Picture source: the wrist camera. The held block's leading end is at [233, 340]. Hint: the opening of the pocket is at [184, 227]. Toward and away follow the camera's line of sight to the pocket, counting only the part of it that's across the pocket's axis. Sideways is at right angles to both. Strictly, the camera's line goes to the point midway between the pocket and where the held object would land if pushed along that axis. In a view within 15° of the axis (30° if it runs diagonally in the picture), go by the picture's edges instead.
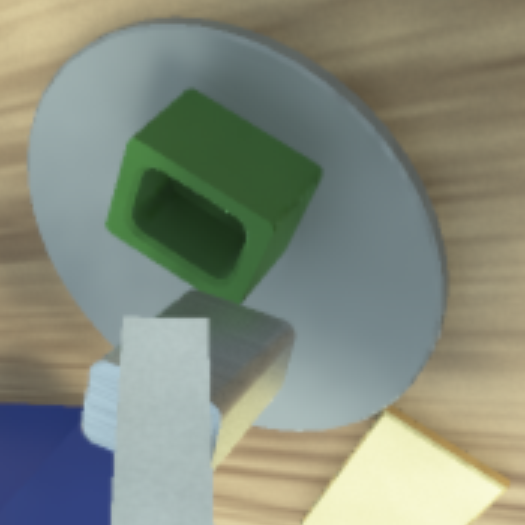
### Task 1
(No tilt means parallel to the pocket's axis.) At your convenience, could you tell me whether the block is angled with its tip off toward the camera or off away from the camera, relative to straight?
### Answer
Away
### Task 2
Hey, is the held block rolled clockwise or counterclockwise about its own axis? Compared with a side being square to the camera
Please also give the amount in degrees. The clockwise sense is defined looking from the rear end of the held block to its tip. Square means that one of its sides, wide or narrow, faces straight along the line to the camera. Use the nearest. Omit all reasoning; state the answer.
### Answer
29° counterclockwise
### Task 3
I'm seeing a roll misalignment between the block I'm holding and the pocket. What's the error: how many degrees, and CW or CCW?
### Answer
15° CCW
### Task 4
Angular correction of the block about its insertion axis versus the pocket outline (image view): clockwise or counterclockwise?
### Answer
clockwise
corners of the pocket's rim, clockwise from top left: [143, 163], [249, 230], [223, 288], [125, 225]
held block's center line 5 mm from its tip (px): [220, 352]
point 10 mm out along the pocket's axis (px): [150, 262]
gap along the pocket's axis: 14 mm
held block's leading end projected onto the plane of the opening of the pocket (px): [275, 288]
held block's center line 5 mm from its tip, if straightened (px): [216, 361]
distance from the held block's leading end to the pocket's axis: 17 mm
